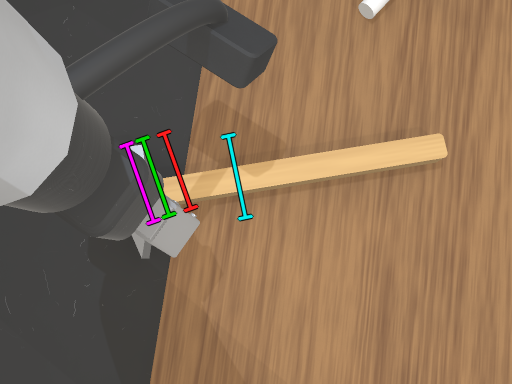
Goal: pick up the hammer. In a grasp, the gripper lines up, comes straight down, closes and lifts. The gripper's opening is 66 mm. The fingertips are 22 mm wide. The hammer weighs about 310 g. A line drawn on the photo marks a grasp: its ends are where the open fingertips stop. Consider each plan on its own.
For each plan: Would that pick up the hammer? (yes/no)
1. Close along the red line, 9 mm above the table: yes
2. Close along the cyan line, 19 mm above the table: no
